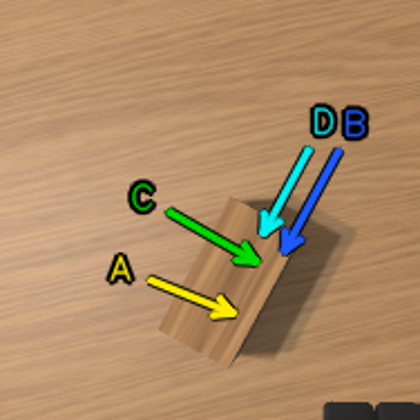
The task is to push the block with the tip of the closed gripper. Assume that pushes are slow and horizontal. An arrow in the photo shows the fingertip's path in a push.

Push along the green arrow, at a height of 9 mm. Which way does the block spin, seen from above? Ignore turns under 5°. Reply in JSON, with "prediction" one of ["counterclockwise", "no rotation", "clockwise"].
{"prediction": "clockwise"}
